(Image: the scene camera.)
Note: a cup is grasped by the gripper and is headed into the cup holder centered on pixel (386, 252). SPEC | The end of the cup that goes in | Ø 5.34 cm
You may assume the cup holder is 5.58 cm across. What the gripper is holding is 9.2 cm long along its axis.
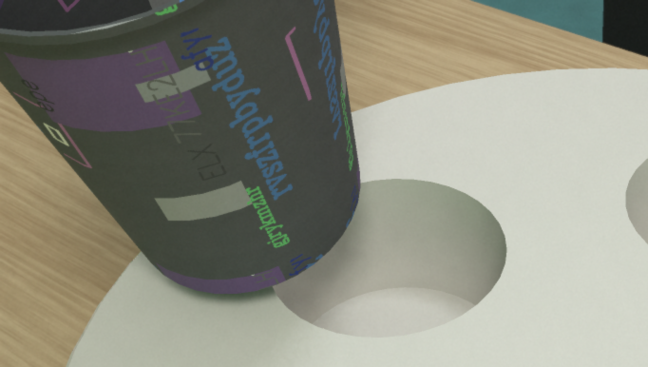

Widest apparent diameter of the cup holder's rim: 239 px
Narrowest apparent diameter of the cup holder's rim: 156 px
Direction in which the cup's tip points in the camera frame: [0.16, 0.57, 0.81]
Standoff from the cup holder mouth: 14.4 mm
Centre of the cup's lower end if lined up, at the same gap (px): (381, 204)
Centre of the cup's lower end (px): (246, 195)
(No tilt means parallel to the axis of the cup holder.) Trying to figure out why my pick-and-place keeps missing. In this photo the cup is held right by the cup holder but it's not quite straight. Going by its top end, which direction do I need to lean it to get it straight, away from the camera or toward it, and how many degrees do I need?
Away from the camera, 14°
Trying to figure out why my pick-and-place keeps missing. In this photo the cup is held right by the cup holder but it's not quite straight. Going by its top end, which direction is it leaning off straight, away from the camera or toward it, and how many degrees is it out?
Toward the camera, 14°
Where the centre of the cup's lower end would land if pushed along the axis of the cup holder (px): (256, 242)
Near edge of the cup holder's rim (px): (405, 335)
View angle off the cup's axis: 40 deg
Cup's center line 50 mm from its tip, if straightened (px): (208, 4)
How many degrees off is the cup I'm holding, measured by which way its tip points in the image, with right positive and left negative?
7°
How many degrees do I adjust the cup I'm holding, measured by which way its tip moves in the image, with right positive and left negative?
-7°
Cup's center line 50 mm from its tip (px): (180, 46)
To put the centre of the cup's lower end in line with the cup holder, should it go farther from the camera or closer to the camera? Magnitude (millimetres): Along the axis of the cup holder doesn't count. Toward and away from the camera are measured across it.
Closer, 10.8 mm
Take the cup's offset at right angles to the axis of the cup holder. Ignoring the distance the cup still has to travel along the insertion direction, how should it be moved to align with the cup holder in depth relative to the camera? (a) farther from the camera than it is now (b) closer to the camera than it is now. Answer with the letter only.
b
